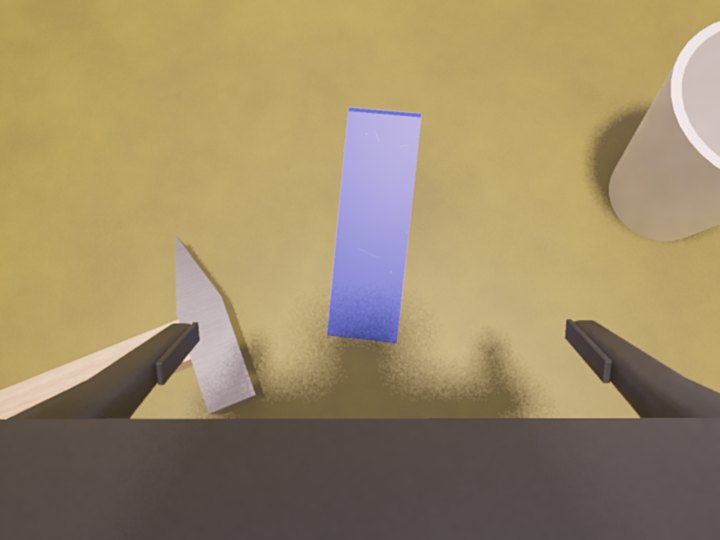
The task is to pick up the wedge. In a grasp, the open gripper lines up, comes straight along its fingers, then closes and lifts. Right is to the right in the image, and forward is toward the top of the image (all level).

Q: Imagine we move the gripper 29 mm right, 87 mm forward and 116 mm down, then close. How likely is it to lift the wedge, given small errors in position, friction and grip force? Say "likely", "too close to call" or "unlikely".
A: too close to call

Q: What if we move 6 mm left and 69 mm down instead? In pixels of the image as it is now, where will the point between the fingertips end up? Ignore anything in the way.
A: (365, 359)

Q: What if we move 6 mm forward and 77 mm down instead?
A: (380, 345)

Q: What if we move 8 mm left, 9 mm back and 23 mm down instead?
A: (353, 372)

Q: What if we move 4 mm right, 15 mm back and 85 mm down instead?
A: (392, 402)

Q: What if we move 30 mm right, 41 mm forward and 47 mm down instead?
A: (463, 238)

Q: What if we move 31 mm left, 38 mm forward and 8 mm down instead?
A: (273, 207)
